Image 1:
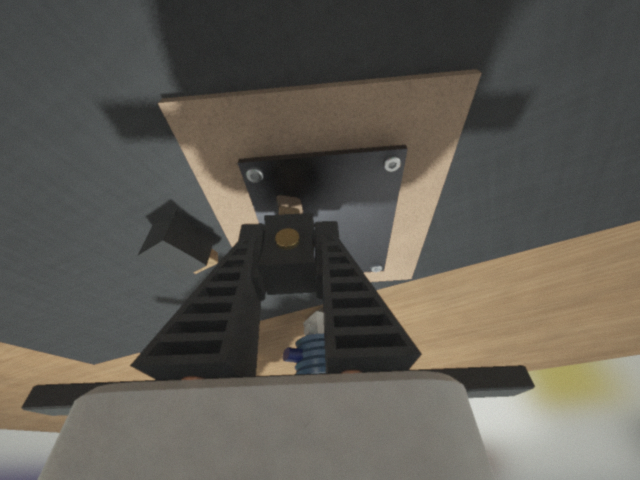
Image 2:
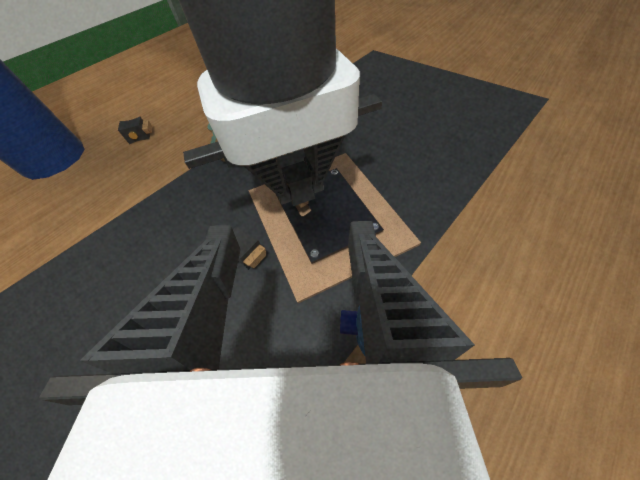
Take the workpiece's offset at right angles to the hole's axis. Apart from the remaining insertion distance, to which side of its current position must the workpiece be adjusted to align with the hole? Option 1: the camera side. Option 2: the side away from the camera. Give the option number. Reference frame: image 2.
1
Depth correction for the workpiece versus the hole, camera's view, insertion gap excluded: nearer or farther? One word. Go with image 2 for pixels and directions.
nearer
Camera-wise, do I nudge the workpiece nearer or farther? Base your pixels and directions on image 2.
nearer
